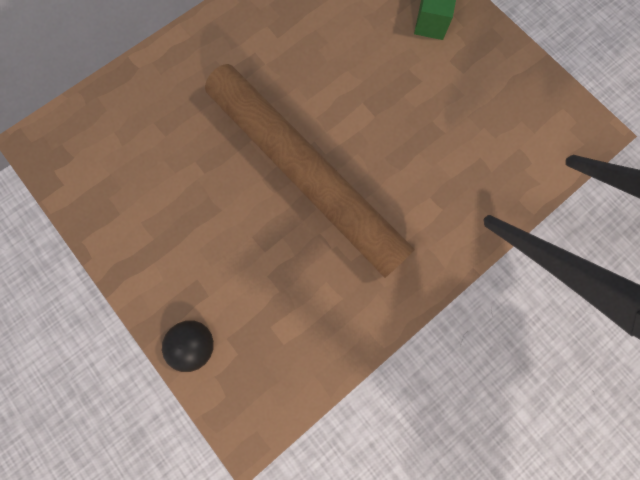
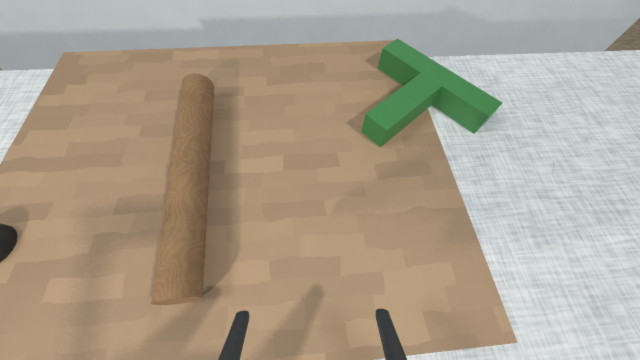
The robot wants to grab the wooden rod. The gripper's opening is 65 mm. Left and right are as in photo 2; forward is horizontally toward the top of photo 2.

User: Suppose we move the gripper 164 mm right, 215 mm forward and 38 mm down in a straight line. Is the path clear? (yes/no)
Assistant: no
